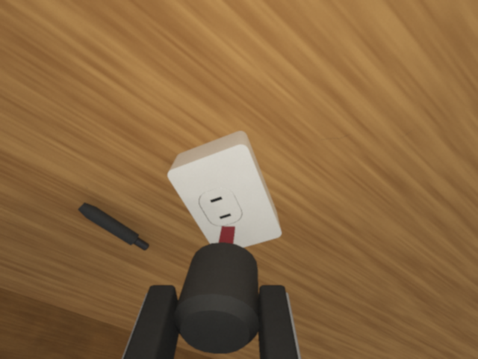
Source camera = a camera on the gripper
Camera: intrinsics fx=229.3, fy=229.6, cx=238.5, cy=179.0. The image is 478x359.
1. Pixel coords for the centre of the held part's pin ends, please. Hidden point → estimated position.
(228, 238)
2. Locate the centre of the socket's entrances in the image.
(220, 208)
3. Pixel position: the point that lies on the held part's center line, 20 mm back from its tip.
(224, 269)
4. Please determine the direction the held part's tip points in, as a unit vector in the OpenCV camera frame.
[0.05, -0.40, 0.91]
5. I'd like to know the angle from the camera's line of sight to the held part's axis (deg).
39
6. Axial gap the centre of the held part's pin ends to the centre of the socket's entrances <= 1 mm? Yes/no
no
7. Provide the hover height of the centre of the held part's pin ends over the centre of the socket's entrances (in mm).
23.1
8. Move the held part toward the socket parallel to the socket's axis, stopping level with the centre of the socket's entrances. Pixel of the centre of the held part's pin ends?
(230, 208)
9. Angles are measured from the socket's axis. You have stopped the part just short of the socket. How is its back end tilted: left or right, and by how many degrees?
Left, 4°
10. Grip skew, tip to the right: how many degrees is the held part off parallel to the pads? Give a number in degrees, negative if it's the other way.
3
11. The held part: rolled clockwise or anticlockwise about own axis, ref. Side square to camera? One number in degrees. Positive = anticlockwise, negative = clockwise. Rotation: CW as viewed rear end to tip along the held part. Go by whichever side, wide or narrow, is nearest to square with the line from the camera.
8
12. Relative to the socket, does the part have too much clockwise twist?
Yes.
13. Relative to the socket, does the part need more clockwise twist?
No.
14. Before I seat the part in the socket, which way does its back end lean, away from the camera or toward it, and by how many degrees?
Toward the camera, by 6 degrees.
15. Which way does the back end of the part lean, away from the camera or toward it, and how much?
Toward the camera, 6 degrees.
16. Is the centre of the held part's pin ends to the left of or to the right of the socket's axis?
right
